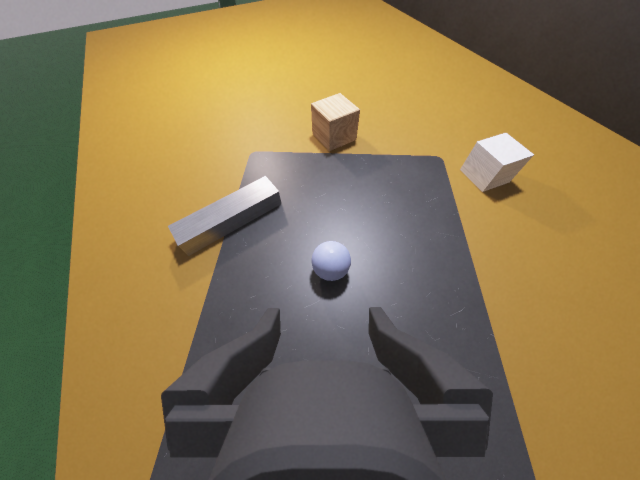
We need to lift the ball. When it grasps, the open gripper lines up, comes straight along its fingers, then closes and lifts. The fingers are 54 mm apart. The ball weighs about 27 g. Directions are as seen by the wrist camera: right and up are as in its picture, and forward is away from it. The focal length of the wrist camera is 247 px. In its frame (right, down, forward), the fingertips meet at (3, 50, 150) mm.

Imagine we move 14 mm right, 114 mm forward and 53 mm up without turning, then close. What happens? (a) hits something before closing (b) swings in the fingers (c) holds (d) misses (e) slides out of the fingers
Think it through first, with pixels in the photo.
Open fingertips: (310, 237) and (360, 236)
Their height above the table: 47 mm
Way in: clear.
The fingers overlap it by 3 mm from their tips.
They meet a corner or a slope.
That's too steep for friction to hold.
Answer: e

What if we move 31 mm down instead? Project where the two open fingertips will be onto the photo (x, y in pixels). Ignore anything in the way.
(280, 373) and (368, 373)

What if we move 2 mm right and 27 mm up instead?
(282, 277) and (371, 276)

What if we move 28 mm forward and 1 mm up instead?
(286, 307) and (361, 306)

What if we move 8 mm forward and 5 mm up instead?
(282, 310) and (366, 309)
